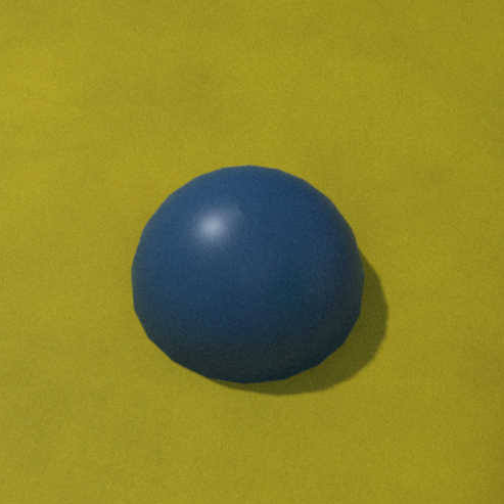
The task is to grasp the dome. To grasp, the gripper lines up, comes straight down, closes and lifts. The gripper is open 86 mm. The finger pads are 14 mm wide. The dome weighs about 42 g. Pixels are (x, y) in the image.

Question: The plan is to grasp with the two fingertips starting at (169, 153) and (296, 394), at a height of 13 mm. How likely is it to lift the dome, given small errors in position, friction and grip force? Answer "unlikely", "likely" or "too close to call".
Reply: too close to call
